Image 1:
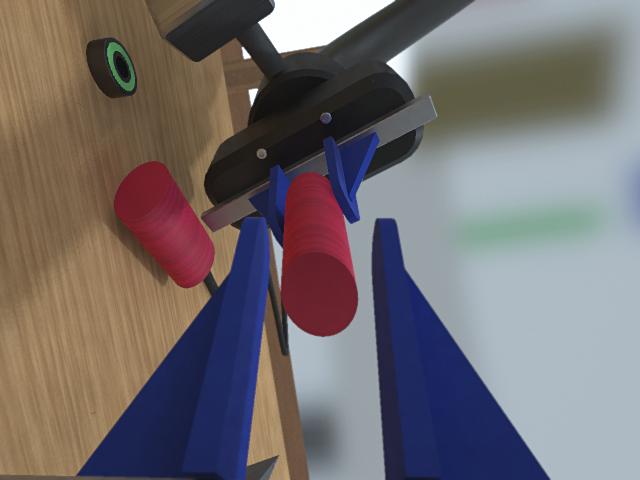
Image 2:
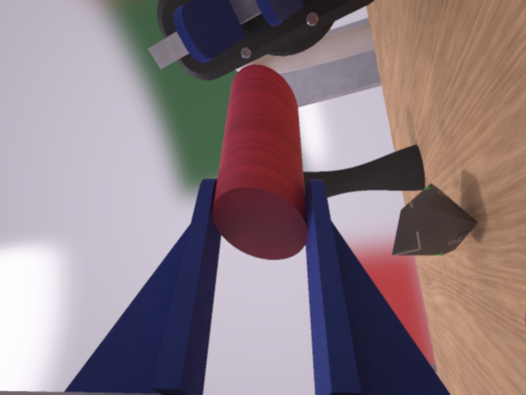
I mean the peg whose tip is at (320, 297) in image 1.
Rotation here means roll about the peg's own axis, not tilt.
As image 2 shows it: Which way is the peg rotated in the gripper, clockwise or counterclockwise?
Counterclockwise
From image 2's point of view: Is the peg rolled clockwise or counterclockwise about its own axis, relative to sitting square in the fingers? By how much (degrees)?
Counterclockwise, 20 degrees
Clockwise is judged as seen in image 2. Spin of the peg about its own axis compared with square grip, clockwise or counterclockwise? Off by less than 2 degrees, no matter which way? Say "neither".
Counterclockwise
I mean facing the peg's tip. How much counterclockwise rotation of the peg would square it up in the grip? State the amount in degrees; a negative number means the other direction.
+20
